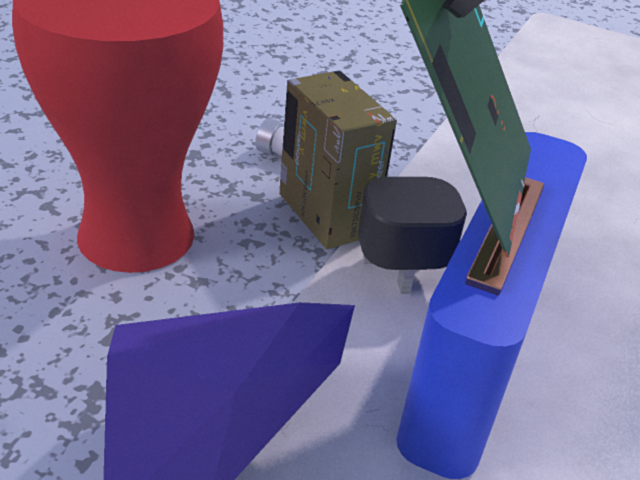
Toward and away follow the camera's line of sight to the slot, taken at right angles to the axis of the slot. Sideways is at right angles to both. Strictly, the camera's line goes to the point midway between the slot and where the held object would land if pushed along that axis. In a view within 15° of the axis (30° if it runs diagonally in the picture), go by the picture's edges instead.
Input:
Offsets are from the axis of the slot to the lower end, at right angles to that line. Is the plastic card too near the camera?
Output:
No
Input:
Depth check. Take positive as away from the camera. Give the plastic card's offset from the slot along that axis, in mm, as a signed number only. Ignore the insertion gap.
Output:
+4.8
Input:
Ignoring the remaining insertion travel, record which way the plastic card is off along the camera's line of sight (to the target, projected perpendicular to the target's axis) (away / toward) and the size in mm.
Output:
Away, 4.8 mm
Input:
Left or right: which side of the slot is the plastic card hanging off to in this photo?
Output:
right
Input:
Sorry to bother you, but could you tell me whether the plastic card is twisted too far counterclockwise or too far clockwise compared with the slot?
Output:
Counterclockwise
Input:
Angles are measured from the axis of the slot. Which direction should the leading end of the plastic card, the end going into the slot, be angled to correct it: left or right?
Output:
left
